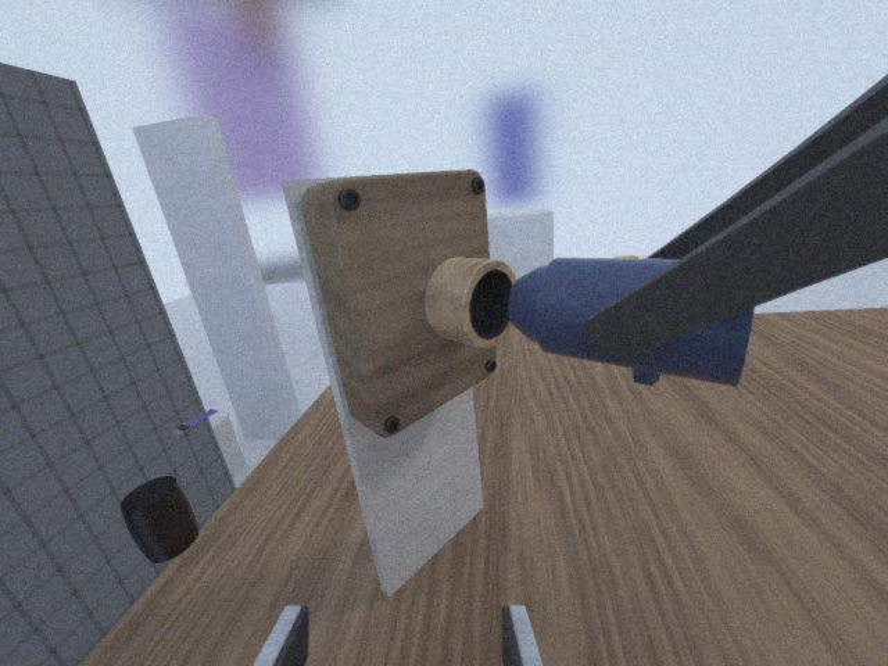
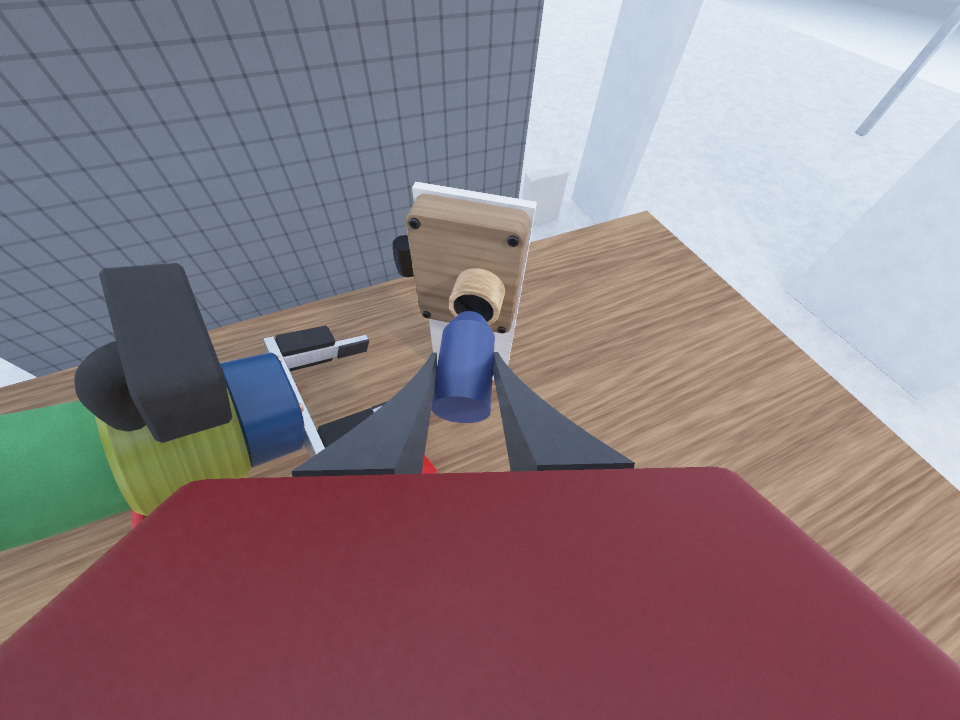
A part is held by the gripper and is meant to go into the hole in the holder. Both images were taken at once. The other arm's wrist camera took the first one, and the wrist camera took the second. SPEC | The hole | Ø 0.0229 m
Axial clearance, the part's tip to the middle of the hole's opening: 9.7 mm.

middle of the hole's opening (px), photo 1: (493, 305)
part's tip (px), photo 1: (519, 302)
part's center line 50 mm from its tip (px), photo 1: (730, 323)
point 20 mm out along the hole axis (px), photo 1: (549, 314)
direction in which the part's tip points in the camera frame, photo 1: [-0.79, -0.13, 0.60]
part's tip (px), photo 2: (470, 320)
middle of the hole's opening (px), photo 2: (473, 309)
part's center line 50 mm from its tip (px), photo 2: (461, 405)
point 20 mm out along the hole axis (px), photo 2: (464, 337)
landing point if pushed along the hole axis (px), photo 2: (474, 307)
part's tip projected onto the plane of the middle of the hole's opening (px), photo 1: (494, 298)

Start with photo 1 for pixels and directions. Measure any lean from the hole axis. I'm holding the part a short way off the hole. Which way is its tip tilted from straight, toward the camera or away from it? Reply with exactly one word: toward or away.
toward

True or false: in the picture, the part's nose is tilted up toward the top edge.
False

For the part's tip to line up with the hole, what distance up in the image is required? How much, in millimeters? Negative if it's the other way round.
-2.2
